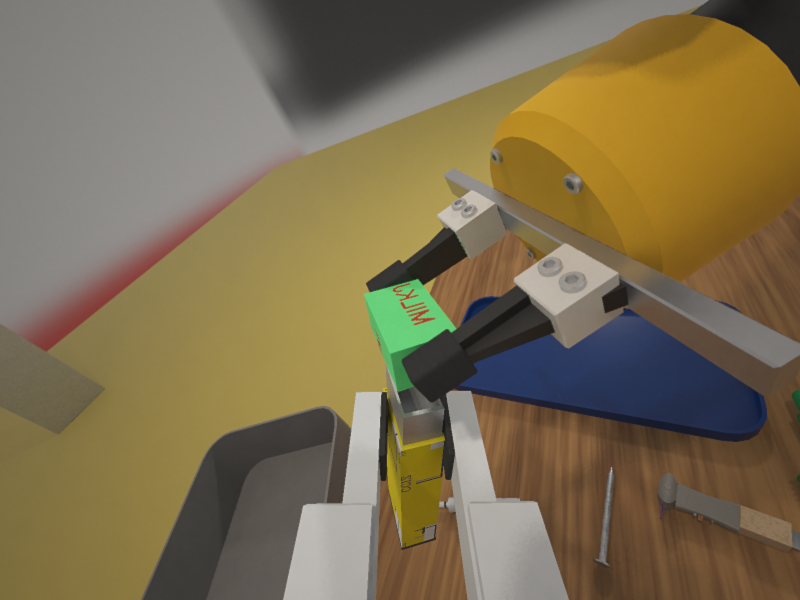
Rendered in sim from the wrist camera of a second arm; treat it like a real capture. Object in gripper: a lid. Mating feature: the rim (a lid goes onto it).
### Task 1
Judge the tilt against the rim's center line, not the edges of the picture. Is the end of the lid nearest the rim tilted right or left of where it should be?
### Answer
right

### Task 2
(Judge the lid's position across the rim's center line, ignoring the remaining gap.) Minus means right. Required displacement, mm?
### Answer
-1 mm

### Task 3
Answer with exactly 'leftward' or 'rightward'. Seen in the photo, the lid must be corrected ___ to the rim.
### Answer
rightward

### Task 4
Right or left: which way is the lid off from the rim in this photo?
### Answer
It's off to the left.

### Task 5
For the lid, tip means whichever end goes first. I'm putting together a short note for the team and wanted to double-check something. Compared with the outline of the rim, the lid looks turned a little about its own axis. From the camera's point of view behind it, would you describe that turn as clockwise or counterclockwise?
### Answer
Counterclockwise

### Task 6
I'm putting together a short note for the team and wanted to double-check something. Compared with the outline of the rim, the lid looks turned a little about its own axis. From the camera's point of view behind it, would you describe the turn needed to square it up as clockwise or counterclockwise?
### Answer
Clockwise

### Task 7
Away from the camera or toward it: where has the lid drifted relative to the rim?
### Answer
Toward it
